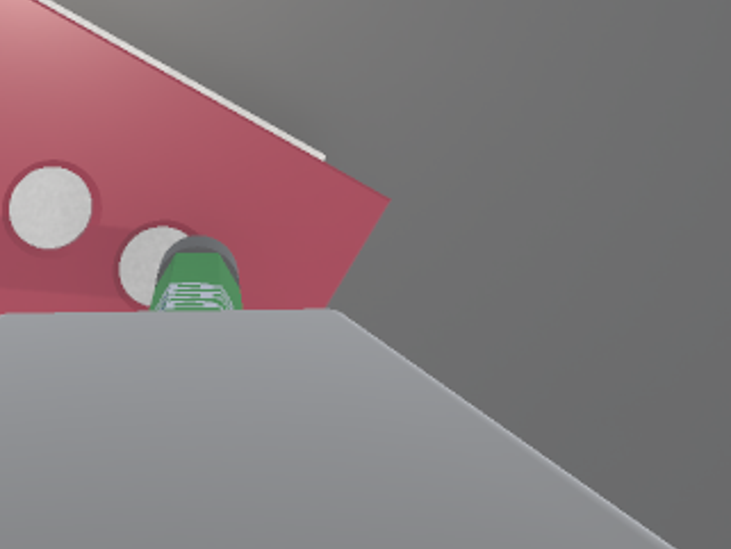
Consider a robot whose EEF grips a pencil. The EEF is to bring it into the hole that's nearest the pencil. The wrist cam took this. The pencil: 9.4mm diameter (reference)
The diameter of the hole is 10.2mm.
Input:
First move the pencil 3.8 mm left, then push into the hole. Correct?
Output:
Not yet. Swing the pencil's back end 15 degrees right and 6 degrees toward the bottom of the picture, pivoting on its leading end. Then make that move, and push it straight in.
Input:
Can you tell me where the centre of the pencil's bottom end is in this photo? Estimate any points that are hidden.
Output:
(198, 273)
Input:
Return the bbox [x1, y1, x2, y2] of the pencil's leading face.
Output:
[167, 243, 229, 303]
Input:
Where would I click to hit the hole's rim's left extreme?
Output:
(120, 269)
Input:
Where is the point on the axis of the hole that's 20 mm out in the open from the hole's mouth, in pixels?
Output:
(204, 309)
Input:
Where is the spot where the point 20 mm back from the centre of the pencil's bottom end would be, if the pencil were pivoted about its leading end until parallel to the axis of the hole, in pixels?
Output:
(245, 314)
